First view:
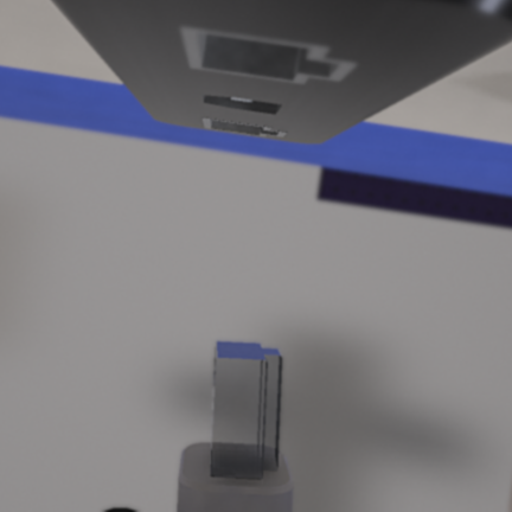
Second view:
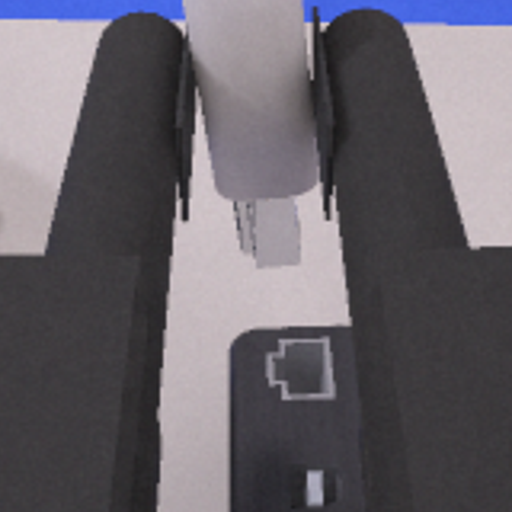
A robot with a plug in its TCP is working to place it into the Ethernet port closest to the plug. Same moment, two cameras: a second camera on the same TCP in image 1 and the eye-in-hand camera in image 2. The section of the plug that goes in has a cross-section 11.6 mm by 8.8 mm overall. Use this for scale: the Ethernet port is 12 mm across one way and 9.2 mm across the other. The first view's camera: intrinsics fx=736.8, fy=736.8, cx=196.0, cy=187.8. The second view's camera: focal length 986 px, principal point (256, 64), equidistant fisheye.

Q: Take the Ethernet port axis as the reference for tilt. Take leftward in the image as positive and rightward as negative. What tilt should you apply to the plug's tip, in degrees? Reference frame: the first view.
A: -6°
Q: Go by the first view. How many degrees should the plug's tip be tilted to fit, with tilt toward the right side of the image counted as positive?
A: 6°
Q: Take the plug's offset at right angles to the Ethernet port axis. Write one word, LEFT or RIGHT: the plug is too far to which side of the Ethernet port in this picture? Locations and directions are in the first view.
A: RIGHT
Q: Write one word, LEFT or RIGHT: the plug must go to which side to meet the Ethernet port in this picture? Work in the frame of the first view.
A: LEFT
